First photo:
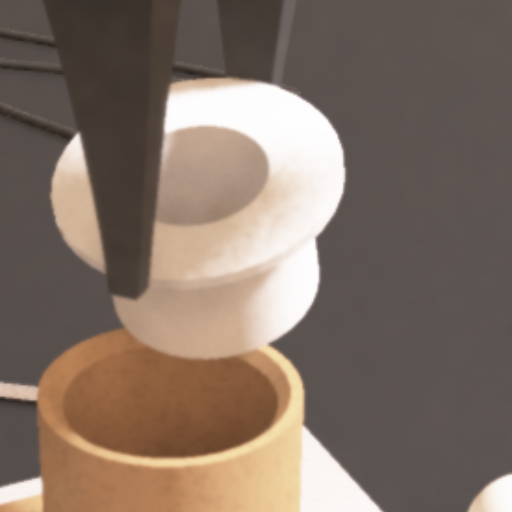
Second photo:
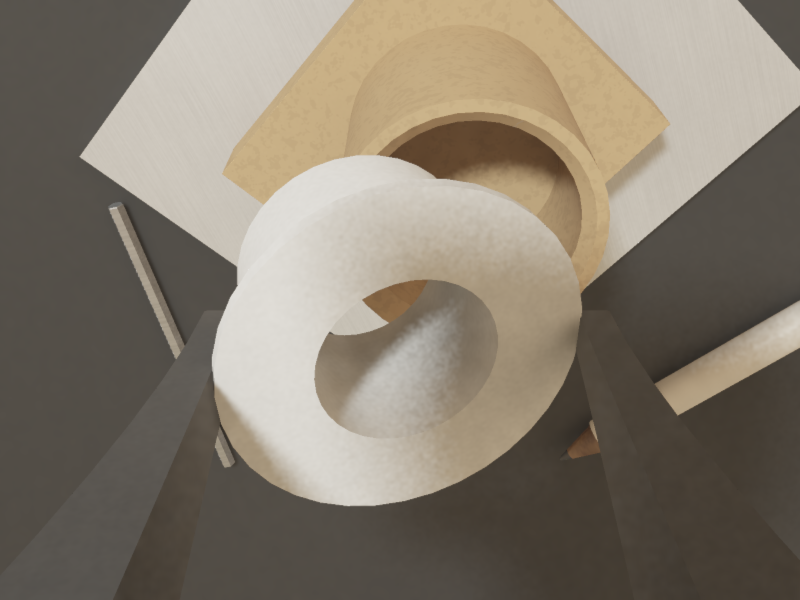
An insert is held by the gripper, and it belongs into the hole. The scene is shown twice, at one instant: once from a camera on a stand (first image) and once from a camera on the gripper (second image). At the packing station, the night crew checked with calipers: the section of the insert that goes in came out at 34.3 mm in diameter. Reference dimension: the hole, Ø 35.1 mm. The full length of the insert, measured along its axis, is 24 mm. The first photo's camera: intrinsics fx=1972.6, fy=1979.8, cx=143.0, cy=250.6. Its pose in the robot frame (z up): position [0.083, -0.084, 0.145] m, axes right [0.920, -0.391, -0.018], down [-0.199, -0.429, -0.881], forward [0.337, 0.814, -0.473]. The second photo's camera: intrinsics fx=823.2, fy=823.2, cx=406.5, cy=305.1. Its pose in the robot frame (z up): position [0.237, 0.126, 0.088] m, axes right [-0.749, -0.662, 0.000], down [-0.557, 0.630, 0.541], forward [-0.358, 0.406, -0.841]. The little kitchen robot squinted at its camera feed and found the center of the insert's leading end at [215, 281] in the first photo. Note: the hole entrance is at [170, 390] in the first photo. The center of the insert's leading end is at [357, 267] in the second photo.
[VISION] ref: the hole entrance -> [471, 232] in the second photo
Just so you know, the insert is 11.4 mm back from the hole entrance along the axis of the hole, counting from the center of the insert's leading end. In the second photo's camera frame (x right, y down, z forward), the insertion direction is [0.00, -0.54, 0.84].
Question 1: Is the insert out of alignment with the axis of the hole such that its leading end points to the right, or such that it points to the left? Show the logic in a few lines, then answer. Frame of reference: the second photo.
Leading end at [357, 267]
20 mm back along its center line: [398, 344]
If it were straight, that would be at [348, 348]
The difference has a component of 49.2 px to the right
At about 8.02 px/mm, that's 49.2 / 8.02 = 6.1 mm
Its back end leans asin(6.1 / 20) = 18° that way, so its leading end points to the left
=> left

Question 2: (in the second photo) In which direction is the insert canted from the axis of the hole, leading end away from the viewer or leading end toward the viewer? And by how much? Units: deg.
0 degrees

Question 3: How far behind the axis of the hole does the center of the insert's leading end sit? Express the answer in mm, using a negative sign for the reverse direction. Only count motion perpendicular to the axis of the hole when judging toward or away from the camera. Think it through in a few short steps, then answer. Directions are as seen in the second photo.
The second photo: leading end at [357, 267], hole at [471, 232]
The first photo: leading end at [215, 281], hole at [170, 390]
Let g be the gap along the axis, d the offset away from the second photo's camera, and s the offset to the right in the second photo
s ≈ -17.3 mm
In the second photo it looks 2.5 mm out along the axis: 0.47 g + 0.87 d + 0.12 s = 2.5
In the first photo it looks 17.9 mm out along the axis: 0.85 g + 0.22 d - 0.49 s = 17.9
Solving: g = 11.3 mm, d = -0.8 mm
=> -0.8

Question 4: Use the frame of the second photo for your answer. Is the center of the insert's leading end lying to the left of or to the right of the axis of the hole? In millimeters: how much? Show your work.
Leading end at [357, 267], hole at [471, 232]
Gap along the axis ≈ 11.4 mm
Pushed straight in, it lands at [360, 230]
Its miss has a component of 110.6 px to the left
Scale that way ≈ 6.4 px/mm
Offset = 110.6 / 6.4 = 17.3 mm
=> left, 17.3 mm
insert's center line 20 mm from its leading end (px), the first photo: [199, 193]
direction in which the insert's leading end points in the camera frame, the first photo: [0.15, 0.71, 0.69]
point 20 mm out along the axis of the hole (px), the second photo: [481, 301]
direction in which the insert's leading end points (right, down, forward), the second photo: [-0.31, -0.52, 0.80]
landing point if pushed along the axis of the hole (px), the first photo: [215, 340]

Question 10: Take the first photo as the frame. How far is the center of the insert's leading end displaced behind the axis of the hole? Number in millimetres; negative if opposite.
15.6

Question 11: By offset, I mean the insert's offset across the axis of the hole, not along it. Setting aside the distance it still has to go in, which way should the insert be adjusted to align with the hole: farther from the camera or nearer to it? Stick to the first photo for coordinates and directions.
Nearer
